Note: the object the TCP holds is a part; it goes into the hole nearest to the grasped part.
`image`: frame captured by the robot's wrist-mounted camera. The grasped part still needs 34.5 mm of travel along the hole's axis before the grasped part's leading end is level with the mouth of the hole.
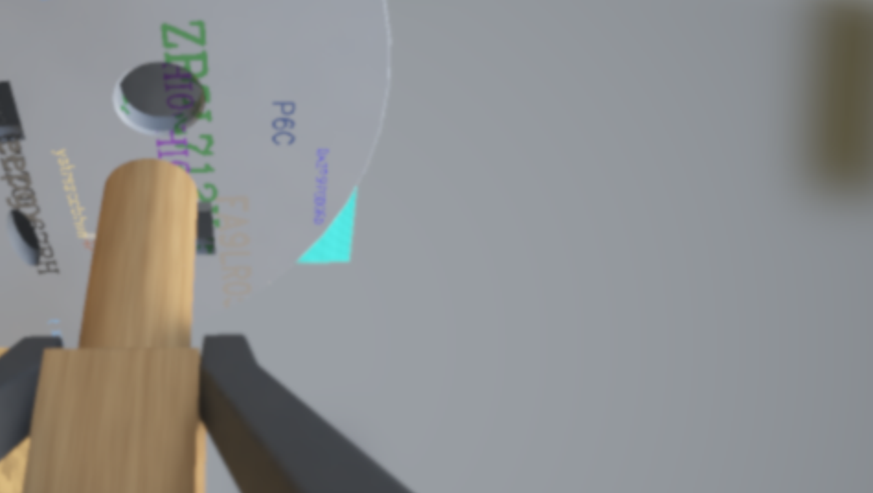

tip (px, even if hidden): (150, 191)
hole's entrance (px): (159, 99)
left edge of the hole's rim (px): (116, 95)
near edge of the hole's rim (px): (163, 64)
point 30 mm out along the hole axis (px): (151, 172)
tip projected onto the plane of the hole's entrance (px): (159, 105)

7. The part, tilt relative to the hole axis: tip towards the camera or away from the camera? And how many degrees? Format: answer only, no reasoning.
0°

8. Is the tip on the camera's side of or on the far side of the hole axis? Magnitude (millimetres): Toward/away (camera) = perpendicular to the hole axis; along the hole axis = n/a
2.0 mm to the far side

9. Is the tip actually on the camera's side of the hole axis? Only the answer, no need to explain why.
no
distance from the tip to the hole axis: 2.0 mm
